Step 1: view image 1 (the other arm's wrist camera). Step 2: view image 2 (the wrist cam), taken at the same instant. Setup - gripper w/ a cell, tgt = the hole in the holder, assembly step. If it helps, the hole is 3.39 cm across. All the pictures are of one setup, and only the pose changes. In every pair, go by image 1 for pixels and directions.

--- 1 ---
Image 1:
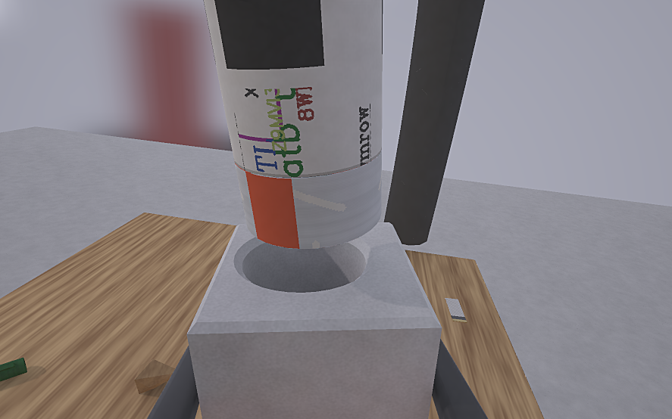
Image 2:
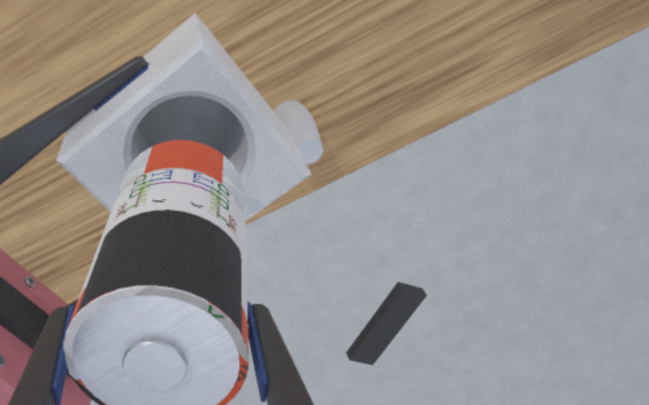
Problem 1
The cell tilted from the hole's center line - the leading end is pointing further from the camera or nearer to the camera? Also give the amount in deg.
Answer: 5.4 degrees further
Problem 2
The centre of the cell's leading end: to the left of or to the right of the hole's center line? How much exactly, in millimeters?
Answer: 2.7 mm right
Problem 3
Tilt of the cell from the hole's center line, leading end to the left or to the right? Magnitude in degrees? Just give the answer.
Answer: 4.0 degrees right
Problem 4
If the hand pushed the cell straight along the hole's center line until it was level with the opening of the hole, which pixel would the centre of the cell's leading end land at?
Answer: (314, 263)
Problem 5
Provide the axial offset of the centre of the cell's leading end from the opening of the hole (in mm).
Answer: 14.1

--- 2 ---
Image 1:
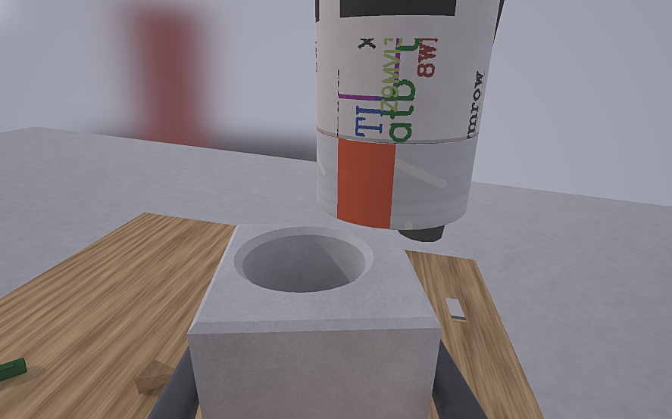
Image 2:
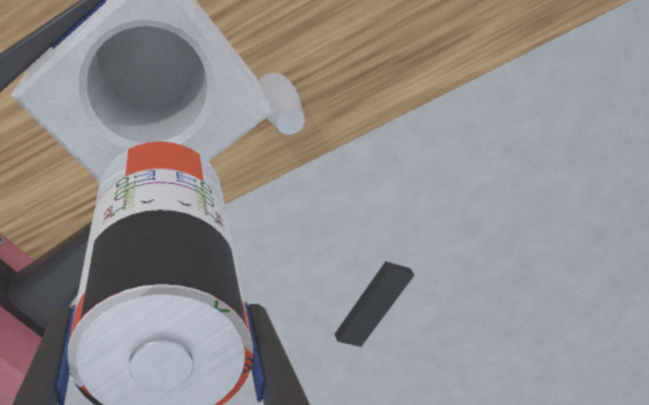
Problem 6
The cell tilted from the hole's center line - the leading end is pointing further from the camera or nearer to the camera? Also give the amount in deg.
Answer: 0.0 degrees
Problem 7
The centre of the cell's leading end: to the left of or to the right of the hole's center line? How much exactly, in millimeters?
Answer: 21.0 mm right
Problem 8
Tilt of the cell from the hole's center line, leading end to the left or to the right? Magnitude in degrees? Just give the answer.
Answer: 0.0 degrees
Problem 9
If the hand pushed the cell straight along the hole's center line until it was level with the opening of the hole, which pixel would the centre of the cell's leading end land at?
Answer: (384, 276)
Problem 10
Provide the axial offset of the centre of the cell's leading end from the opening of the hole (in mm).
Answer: 19.8

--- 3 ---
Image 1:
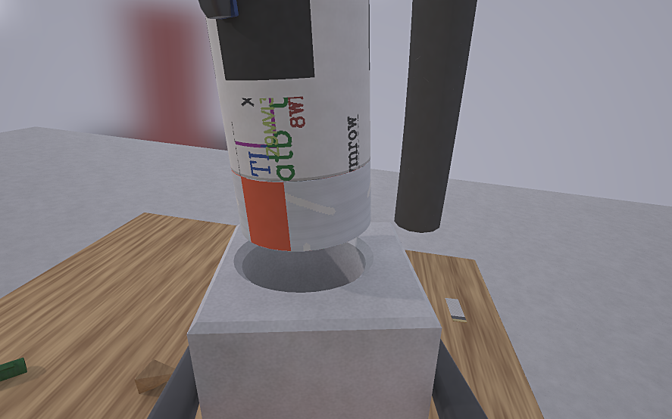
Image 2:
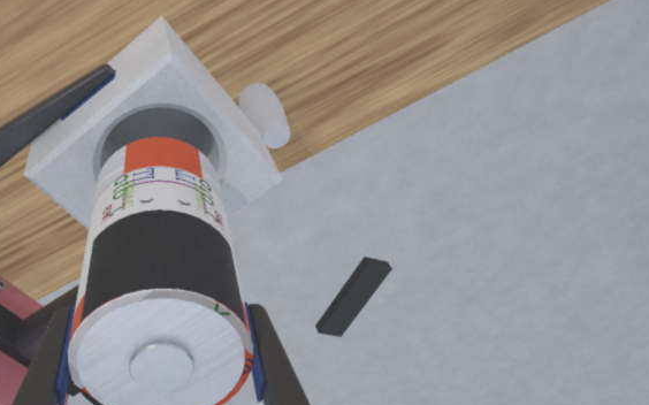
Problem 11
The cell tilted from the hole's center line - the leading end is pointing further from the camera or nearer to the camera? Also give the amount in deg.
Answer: 1.4 degrees further
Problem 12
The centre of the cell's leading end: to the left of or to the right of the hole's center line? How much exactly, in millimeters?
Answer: 0.8 mm right
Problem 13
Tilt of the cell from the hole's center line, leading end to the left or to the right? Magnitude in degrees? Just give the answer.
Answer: 3.3 degrees right
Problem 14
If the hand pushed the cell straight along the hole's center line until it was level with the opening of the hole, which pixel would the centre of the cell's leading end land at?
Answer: (307, 258)
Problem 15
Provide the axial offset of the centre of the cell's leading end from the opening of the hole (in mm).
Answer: 10.8

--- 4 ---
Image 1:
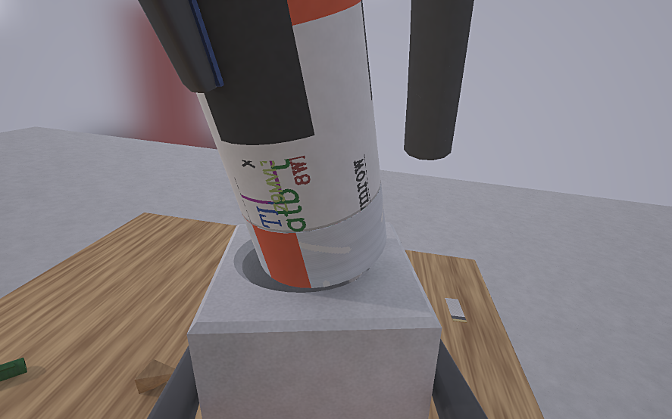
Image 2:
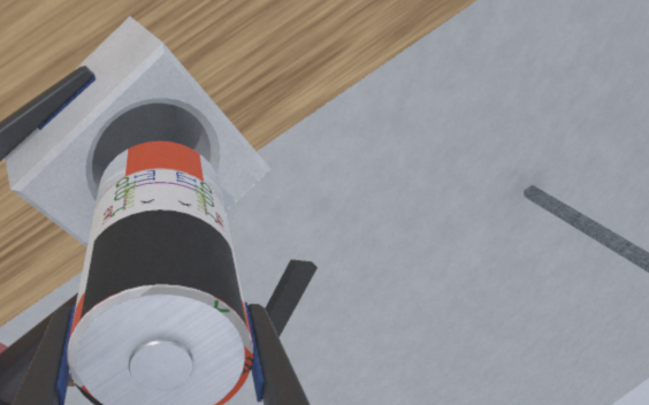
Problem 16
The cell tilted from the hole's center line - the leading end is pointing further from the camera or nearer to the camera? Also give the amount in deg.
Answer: 12.8 degrees further
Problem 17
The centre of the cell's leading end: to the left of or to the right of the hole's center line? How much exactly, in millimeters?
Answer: 4.8 mm right
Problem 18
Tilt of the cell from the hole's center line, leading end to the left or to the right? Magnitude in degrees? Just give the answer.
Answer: 10.5 degrees right
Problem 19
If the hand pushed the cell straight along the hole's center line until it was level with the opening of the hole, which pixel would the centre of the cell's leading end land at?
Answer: (322, 262)
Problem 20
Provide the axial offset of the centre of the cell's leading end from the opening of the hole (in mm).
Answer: 6.0

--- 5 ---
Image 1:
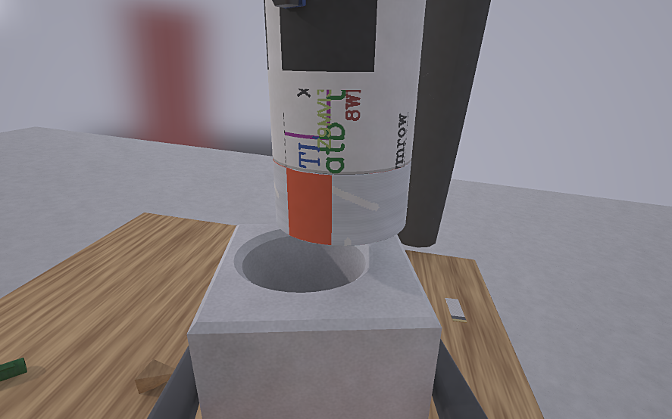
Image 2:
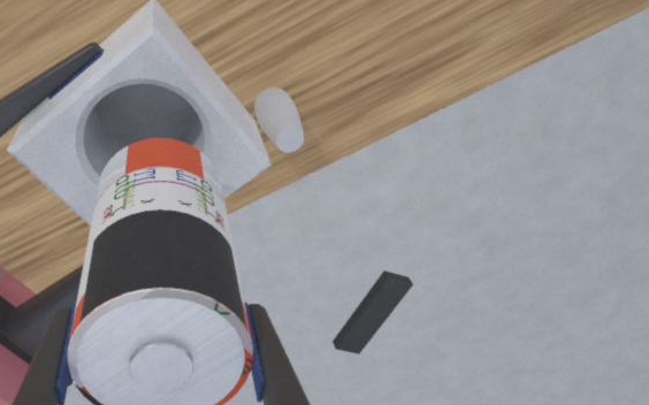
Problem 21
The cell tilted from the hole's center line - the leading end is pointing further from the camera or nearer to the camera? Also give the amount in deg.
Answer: 0.0 degrees
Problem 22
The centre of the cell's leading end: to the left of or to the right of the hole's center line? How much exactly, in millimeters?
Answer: 9.7 mm right
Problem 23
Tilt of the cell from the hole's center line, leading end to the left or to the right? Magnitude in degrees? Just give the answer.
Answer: 0.0 degrees
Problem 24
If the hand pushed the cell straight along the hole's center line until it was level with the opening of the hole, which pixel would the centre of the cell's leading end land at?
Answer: (340, 257)
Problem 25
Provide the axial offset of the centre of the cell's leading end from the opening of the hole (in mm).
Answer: 11.6

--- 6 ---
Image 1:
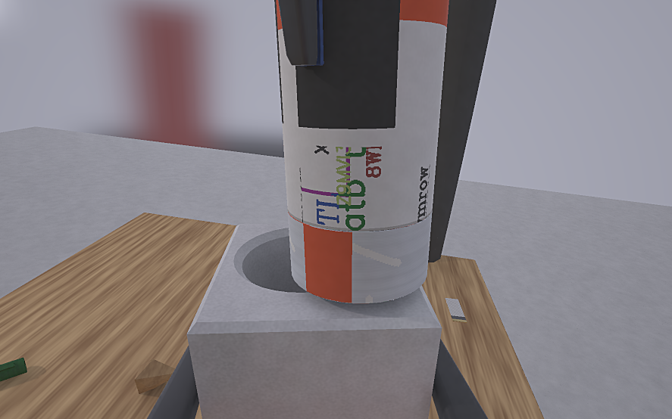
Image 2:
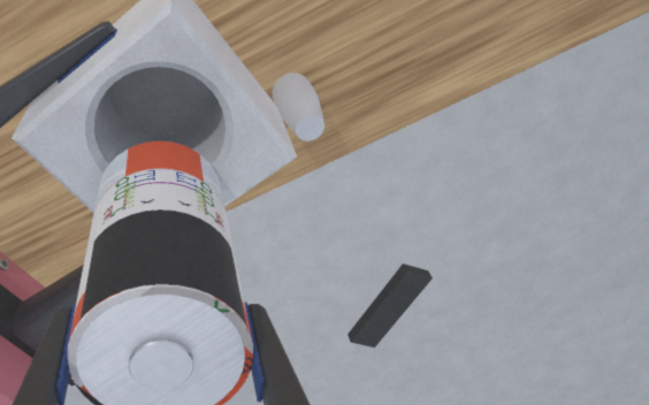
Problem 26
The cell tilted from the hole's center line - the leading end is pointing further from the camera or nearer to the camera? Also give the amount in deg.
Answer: 2.8 degrees nearer
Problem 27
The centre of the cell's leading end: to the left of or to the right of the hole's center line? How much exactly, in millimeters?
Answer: 14.1 mm right
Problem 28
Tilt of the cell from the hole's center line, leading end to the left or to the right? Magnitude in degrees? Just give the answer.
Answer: 1.4 degrees right
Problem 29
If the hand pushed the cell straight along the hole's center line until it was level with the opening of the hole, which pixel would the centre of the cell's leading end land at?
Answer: (358, 274)
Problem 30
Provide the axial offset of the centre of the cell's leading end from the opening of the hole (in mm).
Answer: 1.9
